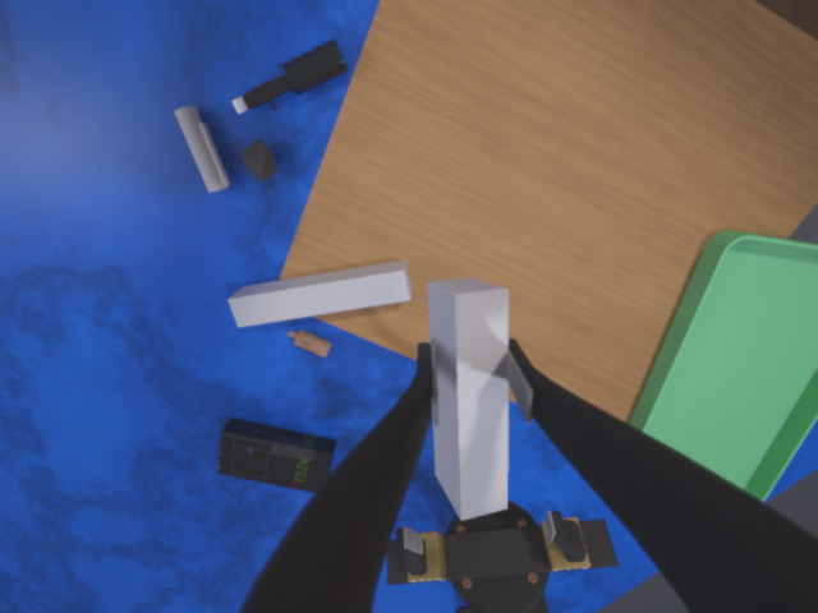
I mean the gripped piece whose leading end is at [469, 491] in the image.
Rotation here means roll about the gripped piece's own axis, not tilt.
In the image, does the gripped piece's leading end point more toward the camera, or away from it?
Away
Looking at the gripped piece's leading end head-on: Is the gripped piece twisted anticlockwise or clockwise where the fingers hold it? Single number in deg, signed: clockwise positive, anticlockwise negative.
18
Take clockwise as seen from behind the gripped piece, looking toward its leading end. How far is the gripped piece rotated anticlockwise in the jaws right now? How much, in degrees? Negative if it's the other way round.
18
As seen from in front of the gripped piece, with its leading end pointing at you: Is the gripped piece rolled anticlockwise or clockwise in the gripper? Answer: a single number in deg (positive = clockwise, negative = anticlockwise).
18
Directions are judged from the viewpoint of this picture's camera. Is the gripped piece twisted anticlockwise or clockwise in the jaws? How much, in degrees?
Anticlockwise, 18°
